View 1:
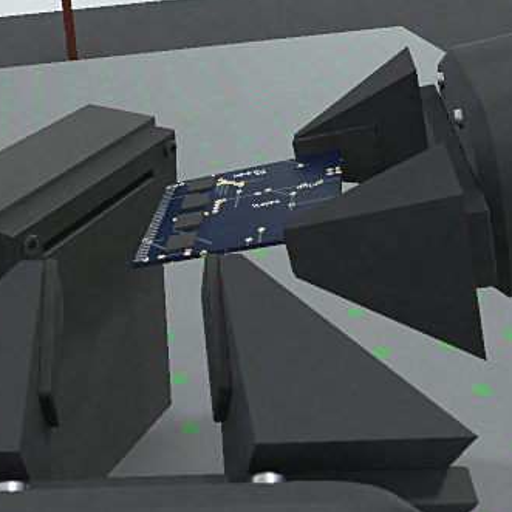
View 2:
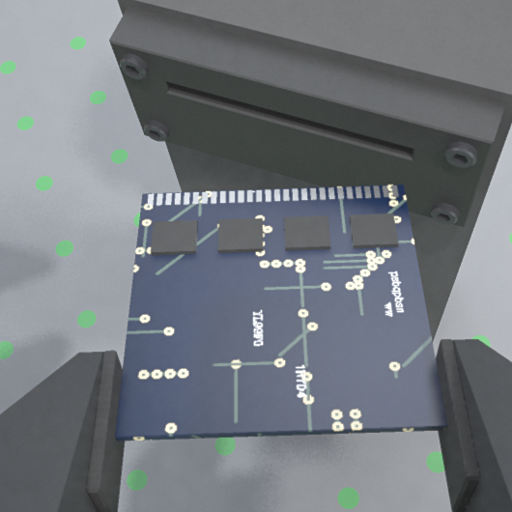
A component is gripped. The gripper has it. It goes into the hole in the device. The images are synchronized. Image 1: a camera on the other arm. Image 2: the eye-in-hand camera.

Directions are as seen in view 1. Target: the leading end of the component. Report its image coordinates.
(151, 222)
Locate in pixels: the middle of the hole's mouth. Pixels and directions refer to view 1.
(103, 208)
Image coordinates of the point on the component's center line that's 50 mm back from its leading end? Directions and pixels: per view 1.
(304, 193)
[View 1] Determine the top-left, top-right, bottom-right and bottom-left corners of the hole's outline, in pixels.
(43, 245), (152, 169), (153, 178), (45, 254)
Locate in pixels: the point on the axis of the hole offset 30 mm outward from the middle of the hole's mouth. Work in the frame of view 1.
(178, 230)
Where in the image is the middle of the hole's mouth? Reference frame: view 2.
(284, 119)
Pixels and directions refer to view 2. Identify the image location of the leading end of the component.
(272, 191)
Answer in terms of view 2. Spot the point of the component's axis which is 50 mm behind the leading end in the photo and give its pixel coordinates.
(279, 380)
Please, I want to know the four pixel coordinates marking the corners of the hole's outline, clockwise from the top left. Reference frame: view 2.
(164, 82), (412, 149), (410, 158), (167, 92)
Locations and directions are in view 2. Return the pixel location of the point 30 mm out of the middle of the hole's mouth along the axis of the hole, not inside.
(236, 228)
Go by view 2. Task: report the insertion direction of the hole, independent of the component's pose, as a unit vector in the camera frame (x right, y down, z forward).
[0.36, -0.87, 0.33]
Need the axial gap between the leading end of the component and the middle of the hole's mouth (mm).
17.4 mm
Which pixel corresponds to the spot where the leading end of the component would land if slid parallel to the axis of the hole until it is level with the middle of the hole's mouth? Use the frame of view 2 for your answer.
(299, 129)
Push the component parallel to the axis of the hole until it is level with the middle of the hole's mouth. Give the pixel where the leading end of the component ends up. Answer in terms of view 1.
(110, 210)
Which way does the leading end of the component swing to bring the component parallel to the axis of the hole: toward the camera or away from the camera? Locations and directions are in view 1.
Away
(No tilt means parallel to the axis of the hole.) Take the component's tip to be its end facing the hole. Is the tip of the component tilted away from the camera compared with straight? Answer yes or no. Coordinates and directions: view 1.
no
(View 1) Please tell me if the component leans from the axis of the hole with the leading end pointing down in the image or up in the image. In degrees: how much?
Down, 25°
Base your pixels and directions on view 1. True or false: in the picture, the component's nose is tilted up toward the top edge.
False
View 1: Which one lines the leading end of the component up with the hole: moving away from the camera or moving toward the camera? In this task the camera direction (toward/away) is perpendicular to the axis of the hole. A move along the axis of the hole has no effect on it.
Toward
